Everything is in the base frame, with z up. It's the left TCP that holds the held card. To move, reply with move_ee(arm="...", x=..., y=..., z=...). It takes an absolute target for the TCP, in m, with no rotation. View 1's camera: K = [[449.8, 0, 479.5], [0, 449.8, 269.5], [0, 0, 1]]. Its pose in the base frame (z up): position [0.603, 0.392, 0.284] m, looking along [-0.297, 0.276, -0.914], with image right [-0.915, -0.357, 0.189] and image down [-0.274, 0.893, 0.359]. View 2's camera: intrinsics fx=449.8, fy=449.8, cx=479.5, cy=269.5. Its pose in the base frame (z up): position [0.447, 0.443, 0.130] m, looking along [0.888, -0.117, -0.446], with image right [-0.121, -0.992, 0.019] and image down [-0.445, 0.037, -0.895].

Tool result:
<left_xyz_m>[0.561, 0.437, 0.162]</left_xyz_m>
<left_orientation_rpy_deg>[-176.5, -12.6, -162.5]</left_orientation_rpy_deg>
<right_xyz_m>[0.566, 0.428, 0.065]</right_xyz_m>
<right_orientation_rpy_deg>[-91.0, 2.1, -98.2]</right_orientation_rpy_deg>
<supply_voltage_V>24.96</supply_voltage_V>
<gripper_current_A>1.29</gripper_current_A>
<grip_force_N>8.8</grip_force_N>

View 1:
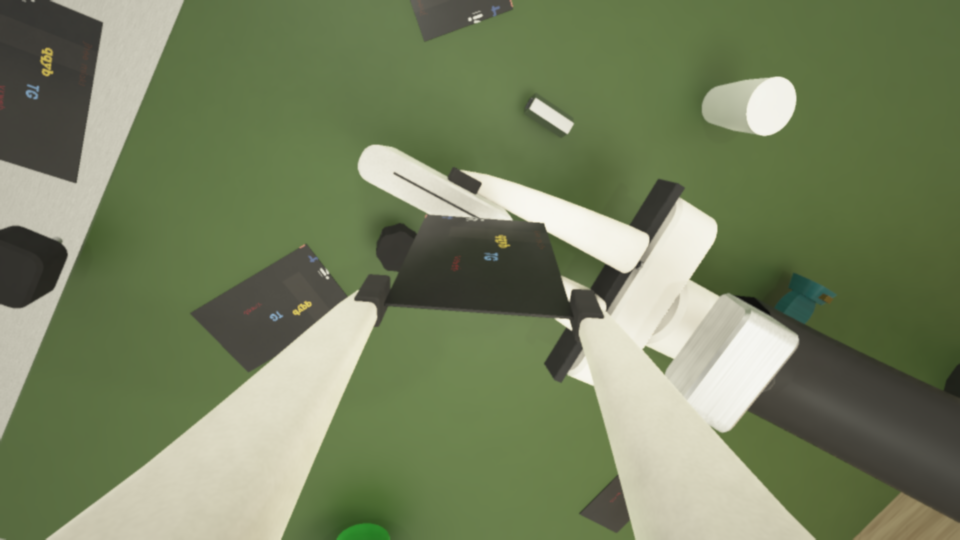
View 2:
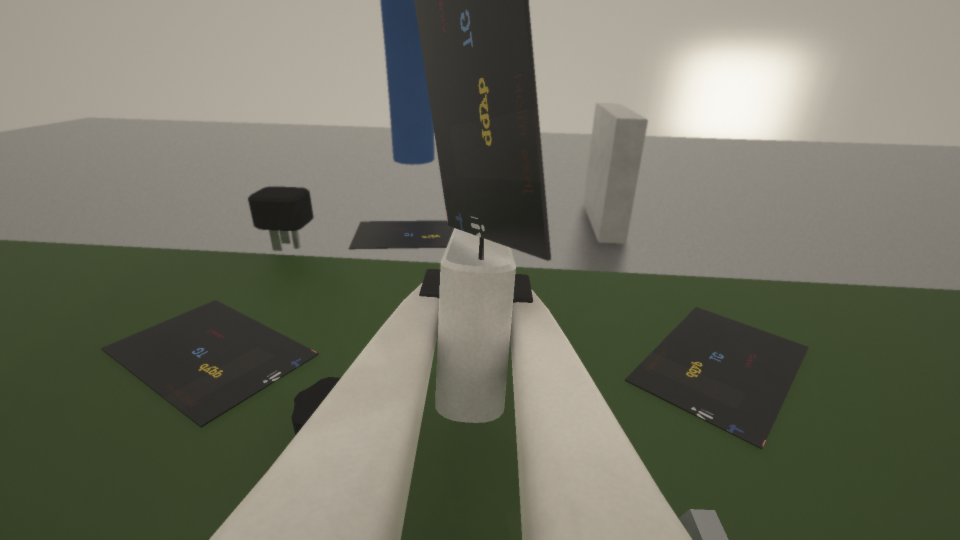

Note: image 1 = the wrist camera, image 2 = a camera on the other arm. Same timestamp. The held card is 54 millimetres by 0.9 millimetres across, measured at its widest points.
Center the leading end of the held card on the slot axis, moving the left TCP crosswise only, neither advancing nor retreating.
move_ee(arm="left", x=0.580, y=0.436, z=0.158)
